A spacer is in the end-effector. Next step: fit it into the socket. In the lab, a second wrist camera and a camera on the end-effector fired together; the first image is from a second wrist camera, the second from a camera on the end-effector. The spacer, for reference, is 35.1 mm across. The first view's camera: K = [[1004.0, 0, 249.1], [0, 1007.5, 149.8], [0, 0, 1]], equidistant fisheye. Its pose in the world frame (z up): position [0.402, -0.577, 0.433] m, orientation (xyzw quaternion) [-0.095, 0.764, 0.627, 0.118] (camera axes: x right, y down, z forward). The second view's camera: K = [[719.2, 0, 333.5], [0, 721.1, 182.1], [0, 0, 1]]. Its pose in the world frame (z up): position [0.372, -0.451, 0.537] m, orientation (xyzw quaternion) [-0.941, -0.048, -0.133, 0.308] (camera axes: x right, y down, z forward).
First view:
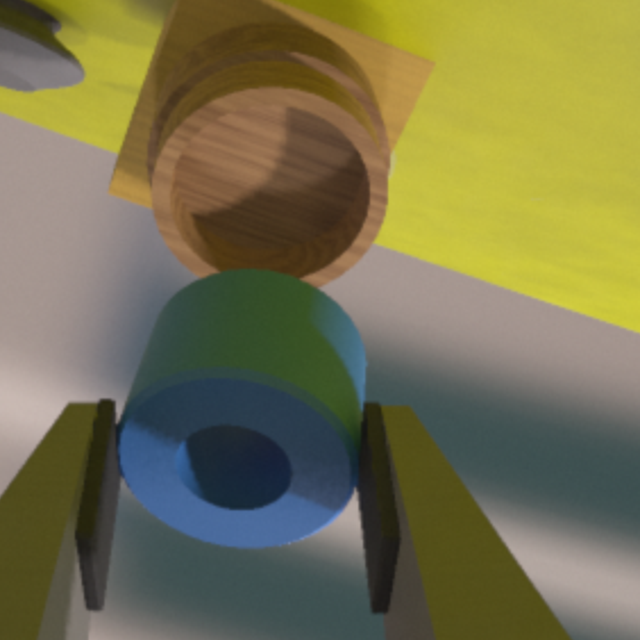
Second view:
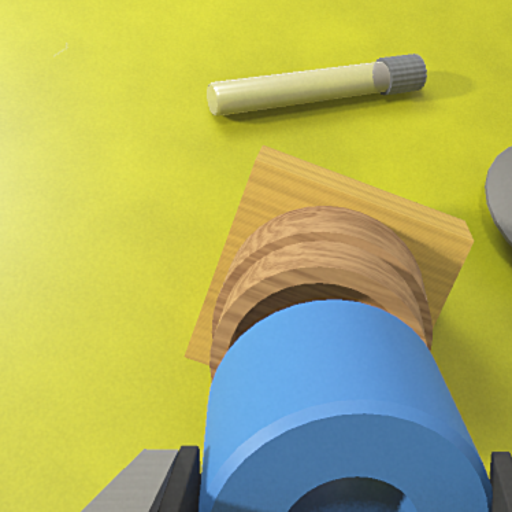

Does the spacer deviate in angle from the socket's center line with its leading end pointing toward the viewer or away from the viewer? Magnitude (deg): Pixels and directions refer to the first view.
Away, 1°
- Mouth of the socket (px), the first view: [270, 198]
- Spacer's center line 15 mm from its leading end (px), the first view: [244, 421]
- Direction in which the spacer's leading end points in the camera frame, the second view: [-0.11, -0.29, 0.95]
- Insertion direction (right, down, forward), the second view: [0.02, -0.29, 0.96]
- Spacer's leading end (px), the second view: [326, 406]
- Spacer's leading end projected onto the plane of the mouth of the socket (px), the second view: [331, 309]

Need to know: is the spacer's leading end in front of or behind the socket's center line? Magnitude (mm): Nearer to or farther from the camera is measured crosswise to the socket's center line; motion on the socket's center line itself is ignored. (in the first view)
Behind, 13 mm

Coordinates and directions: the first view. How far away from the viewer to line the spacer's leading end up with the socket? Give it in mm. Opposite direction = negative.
-13
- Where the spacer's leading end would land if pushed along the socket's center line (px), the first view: [255, 257]
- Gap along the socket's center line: 32 mm

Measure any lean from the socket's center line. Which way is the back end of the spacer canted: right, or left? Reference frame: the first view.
It's canted left.
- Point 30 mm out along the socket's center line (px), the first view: [273, 290]
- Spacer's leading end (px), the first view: [257, 361]
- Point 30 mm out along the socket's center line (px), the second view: [311, 471]
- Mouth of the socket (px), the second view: [319, 368]
